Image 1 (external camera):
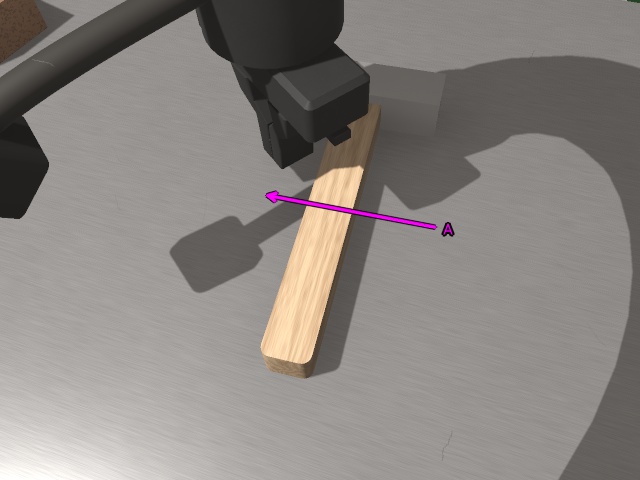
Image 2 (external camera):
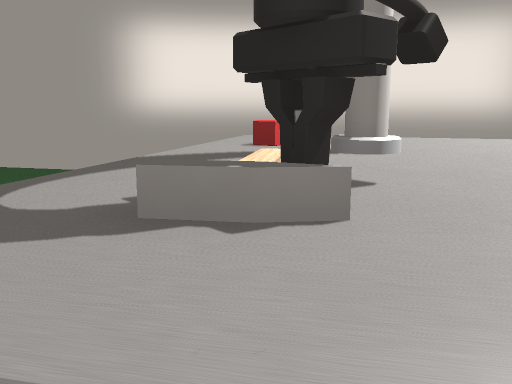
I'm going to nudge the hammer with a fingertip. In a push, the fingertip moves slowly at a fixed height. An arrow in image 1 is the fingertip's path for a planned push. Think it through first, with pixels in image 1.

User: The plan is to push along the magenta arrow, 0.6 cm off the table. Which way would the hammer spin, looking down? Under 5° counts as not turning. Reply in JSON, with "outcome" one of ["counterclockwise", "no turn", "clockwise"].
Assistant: Center of mass: [368, 106]
Path: [434, 227] to [267, 195]
Looking along the push, its line passes 7.5 cm left of the center of mass.
Pushing on the left turns it clockwise.
Answer: {"outcome": "clockwise"}
